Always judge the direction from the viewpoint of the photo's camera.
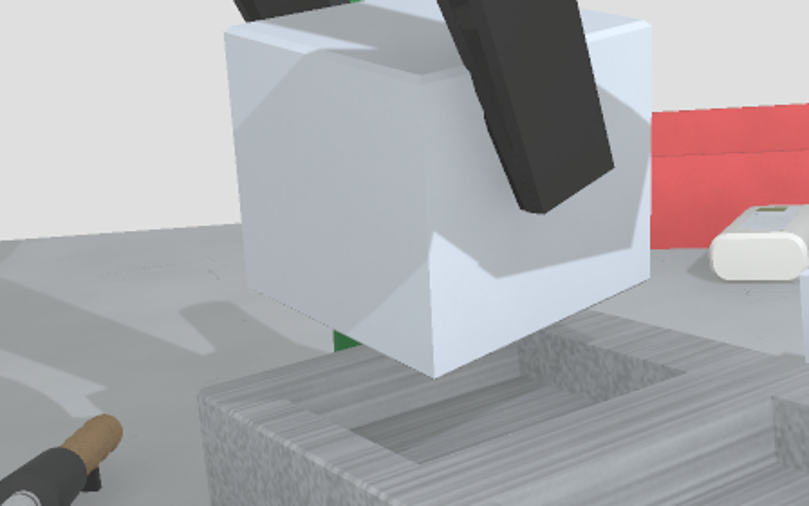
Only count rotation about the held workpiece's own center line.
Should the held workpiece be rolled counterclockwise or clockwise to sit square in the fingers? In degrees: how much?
9° clockwise
